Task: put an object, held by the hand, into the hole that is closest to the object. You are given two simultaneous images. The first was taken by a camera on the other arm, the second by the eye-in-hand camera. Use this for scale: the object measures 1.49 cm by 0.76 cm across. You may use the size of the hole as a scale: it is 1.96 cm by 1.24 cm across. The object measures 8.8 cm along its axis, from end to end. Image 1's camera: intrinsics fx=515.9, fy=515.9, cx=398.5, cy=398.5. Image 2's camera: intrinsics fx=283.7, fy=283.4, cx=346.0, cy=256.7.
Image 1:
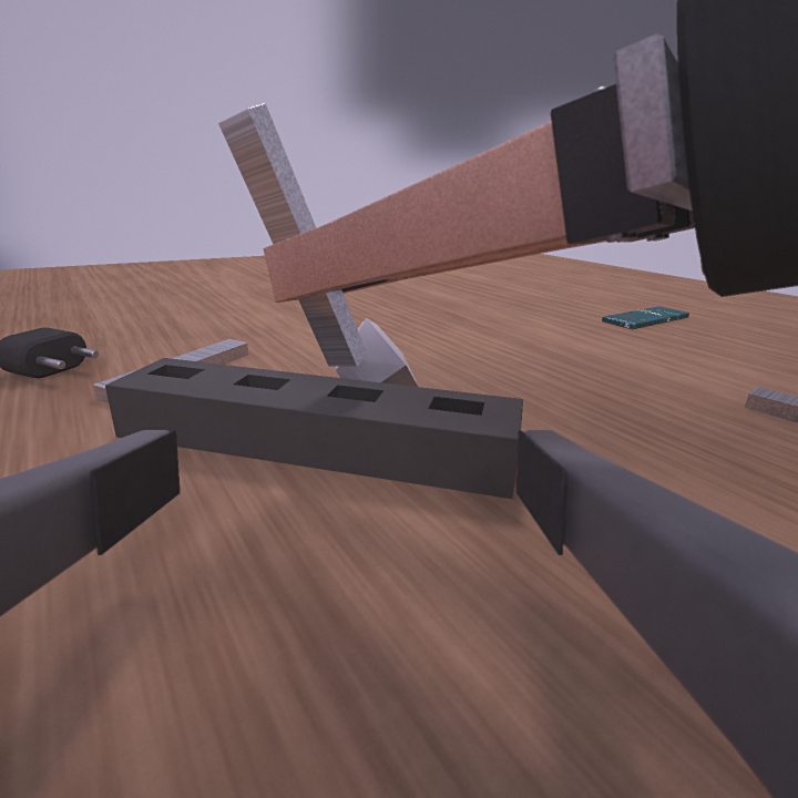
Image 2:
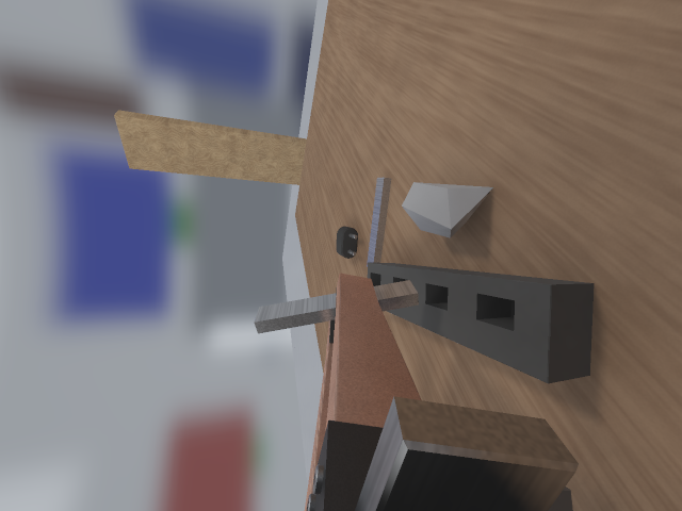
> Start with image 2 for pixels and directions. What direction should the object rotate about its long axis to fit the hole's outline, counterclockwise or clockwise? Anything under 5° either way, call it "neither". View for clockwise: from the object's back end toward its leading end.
Counterclockwise
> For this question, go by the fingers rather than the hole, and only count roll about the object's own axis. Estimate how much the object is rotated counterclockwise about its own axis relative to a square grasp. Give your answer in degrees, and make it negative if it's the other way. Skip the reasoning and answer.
-2
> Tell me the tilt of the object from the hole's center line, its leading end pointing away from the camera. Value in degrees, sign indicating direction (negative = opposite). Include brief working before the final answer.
If it were straight, the object would be seen about 57° from end-on
It's seen about 77° from end-on
Its back end leans 77 - 57 = 20° away from the camera, so its leading end points towards the camera
Answer: -20
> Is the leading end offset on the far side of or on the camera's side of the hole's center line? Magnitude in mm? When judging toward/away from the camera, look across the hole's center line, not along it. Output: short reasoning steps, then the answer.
Image 2: leading end at (414, 292), hole at (436, 296)
Image 1: leading end at (348, 361), hole at (355, 393)
Let g be the gap along the axis, d the offset away from image 2's camera, and s the offset downward in image 2
s ≈ -2.8 mm
In image 2 it looks 11.5 mm out along the axis: 0.8 g + 0.6 d + 0.01 s = 11.5
In image 1 it looks -2.6 mm across the axis (right is positive): -0.99 d - 0.15 s = -2.6
Solving: g = 12.1 mm, d = 3.1 mm
Answer: 3.1 mm to the far side
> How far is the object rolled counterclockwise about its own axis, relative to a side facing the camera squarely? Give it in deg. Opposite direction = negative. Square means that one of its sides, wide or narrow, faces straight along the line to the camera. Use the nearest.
-33
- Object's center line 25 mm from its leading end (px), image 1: (322, 302)
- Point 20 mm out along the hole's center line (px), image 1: (354, 343)
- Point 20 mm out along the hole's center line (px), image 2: (405, 297)
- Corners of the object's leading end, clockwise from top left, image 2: (409, 280), (418, 293), (418, 304), (410, 291)
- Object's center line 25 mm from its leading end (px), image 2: (370, 299)
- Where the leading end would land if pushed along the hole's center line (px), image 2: (432, 291)
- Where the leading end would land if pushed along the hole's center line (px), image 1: (348, 390)
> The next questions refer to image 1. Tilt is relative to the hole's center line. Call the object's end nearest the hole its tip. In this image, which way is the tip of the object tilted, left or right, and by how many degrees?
Right, 21 degrees
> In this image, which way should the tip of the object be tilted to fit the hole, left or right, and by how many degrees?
Left, 21 degrees
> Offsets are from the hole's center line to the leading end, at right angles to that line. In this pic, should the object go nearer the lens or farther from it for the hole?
Nearer
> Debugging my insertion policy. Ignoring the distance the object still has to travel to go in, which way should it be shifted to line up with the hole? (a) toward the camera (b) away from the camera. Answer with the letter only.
a
